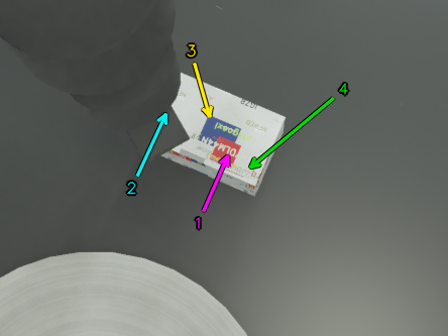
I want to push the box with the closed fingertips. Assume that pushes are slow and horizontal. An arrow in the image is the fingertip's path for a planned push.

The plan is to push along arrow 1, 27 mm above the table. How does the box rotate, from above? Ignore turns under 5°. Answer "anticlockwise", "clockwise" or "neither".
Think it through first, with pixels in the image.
The push goes from (203, 210) to (227, 156).
In the image, it goes mostly up.
The center of mass is at (213, 133).
The push's line passes right of the center of mass.
Pushing up, right of the center of mass, turns it counterclockwise.
Answer: anticlockwise
